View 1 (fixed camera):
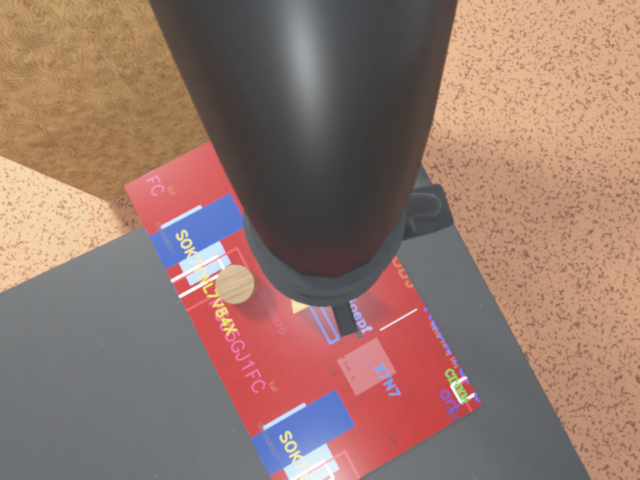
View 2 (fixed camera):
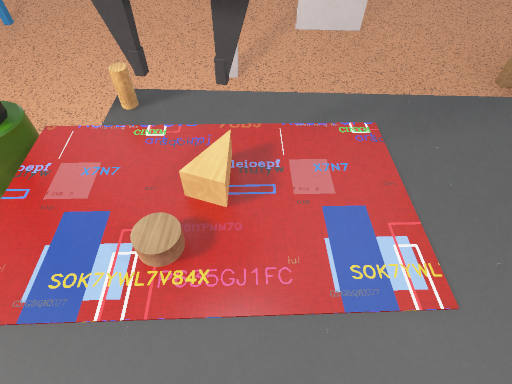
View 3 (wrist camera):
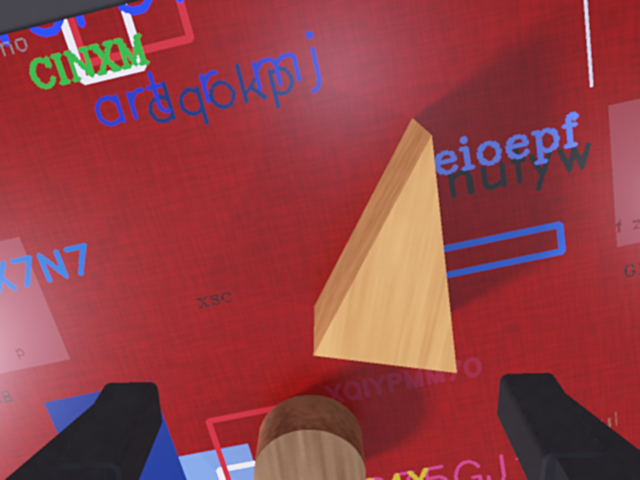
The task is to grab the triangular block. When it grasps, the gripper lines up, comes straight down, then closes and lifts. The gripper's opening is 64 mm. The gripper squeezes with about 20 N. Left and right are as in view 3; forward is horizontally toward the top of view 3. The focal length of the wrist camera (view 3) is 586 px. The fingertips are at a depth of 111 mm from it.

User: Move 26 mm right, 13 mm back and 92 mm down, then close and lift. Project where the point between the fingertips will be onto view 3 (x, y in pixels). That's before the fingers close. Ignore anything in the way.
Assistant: [399, 276]

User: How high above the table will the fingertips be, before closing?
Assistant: 29 mm

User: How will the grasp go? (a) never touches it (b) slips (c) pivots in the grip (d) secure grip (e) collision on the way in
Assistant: d
